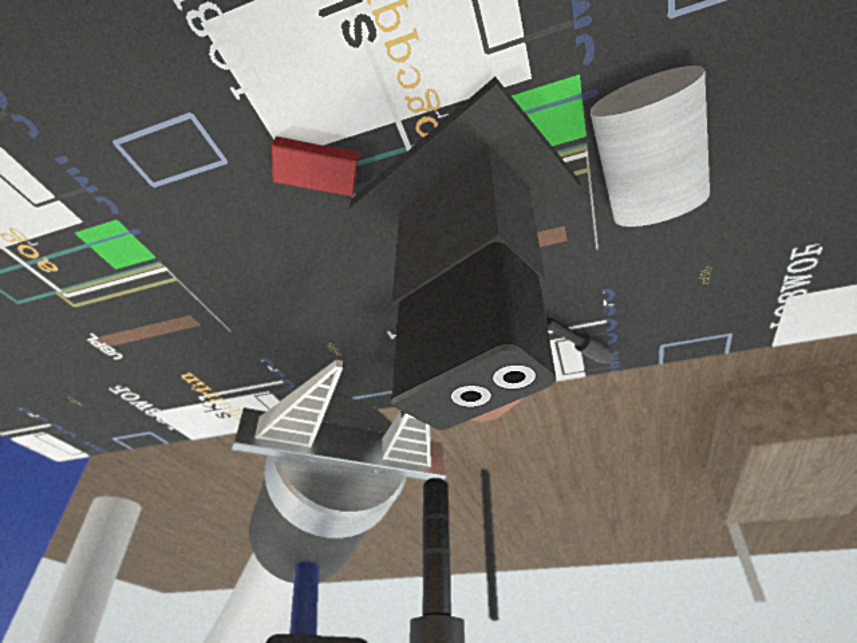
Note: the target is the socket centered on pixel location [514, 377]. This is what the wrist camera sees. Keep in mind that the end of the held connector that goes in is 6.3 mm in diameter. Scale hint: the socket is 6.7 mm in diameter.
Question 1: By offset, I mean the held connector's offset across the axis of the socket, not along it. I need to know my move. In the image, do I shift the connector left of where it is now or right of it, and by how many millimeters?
Right of it, 22.3 mm

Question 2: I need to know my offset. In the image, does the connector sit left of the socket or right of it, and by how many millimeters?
Left of it, 22.3 mm

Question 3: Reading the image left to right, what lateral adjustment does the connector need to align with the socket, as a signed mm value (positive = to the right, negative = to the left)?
+22.3 mm

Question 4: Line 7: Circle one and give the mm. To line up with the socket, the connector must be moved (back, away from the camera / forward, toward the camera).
Back, away from the camera, 2.7 mm
